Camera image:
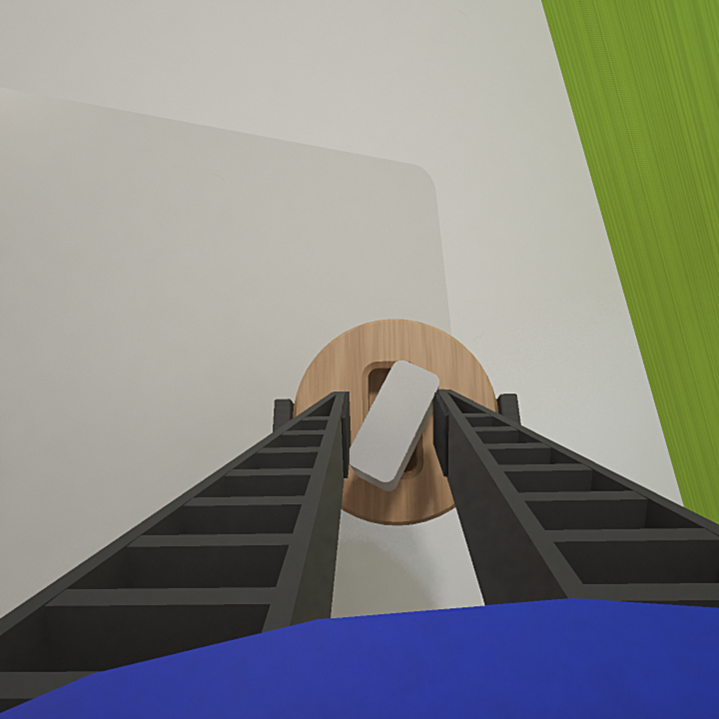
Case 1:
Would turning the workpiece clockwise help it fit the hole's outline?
No.

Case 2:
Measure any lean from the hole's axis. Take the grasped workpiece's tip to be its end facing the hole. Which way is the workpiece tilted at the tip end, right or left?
Right

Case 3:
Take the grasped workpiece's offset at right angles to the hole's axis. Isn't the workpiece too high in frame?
No

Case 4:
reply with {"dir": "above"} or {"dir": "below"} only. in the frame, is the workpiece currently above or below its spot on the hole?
{"dir": "below"}

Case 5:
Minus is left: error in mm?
1.1 mm

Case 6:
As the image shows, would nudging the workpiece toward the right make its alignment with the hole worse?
Yes

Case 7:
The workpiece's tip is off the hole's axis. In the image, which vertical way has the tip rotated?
Down

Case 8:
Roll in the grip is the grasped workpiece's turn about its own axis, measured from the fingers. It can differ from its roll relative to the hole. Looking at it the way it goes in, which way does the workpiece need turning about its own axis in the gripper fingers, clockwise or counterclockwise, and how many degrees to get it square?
28° counterclockwise

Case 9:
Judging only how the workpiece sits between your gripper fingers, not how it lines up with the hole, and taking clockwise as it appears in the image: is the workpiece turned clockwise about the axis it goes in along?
Yes

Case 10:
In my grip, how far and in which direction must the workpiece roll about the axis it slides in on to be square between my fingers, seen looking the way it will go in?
28° counterclockwise
